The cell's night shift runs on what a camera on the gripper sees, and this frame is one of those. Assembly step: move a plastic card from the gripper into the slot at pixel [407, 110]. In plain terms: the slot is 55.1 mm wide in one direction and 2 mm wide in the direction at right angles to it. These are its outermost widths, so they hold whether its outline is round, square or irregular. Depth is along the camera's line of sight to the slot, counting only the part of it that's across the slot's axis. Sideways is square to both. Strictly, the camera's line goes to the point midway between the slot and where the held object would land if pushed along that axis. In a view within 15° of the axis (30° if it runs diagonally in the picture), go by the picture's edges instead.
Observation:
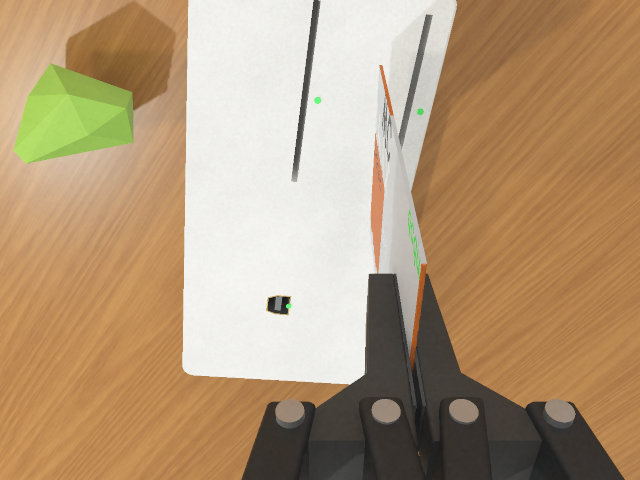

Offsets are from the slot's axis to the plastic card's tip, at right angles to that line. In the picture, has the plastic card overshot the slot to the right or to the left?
It has overshot to the left.
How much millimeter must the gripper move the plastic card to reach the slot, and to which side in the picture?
13 mm to the right
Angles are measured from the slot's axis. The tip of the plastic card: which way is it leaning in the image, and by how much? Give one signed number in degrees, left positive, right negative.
-3°
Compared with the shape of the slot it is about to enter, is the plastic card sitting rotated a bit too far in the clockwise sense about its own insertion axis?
No
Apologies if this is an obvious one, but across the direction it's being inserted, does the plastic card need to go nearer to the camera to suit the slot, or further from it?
nearer
